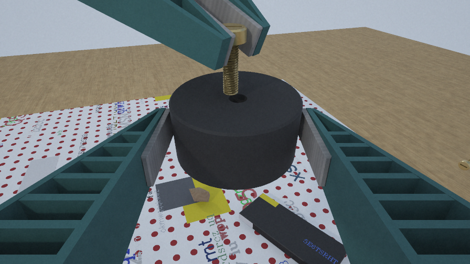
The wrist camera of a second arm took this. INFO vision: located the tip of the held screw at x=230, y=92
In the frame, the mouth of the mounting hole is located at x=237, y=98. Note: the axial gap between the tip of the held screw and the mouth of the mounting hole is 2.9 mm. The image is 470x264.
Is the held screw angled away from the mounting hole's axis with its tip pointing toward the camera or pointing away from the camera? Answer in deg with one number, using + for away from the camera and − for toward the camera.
-1
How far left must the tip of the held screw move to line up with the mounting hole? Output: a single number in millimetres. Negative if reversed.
-3
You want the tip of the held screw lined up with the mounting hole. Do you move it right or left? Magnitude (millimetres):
3 mm right
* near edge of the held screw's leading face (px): x=230, y=95
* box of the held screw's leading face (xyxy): [223, 89, 237, 95]
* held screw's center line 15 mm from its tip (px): x=230, y=55
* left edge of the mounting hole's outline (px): x=228, y=98
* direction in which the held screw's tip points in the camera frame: [-0.01, 0.83, 0.56]
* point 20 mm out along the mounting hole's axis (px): x=238, y=49
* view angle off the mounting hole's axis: 62°
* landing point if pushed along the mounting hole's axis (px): x=230, y=98
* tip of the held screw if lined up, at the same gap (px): x=237, y=91
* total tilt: 1°
